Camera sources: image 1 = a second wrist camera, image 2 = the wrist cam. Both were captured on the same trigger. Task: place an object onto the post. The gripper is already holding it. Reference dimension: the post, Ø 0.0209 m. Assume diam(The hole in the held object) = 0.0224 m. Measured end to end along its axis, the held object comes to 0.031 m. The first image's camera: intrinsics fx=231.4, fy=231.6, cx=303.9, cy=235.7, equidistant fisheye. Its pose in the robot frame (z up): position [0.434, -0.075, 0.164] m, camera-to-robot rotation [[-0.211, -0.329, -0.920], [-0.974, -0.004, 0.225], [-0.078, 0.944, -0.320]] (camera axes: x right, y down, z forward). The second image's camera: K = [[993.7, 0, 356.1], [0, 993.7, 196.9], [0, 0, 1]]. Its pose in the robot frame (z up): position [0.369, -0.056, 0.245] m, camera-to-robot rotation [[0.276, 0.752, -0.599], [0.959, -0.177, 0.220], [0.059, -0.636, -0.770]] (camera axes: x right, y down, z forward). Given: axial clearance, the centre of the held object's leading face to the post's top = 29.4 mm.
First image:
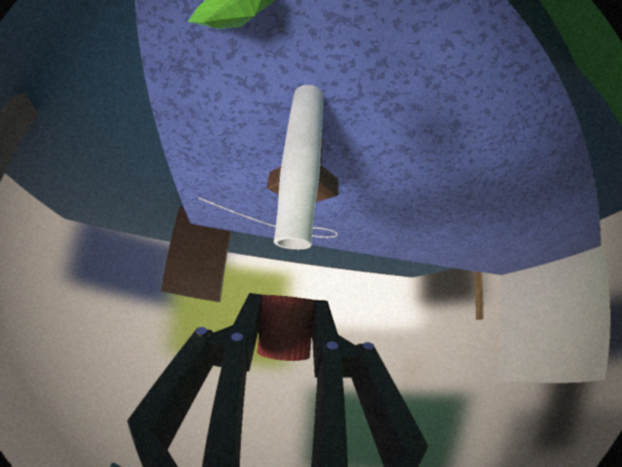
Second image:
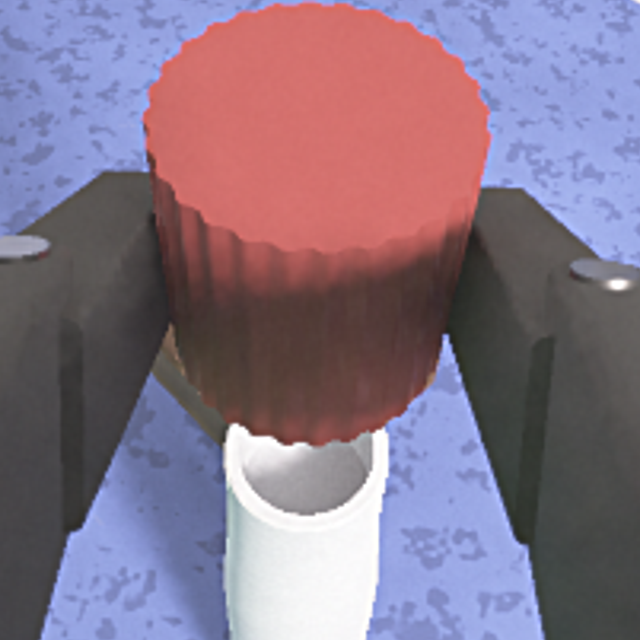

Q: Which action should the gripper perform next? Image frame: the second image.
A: It's lined up and straight, so guide it straight on.
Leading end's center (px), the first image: (288,297)
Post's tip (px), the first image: (292,244)
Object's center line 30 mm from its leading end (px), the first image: (283,353)
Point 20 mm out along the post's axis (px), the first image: (289,280)
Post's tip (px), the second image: (307,449)
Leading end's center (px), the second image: (309,323)
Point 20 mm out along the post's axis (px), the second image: (310,369)
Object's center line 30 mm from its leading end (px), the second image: (318,122)
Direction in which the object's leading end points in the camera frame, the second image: [-0.06, 0.64, 0.77]
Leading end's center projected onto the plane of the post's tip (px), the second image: (304,448)
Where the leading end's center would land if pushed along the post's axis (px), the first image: (293,244)
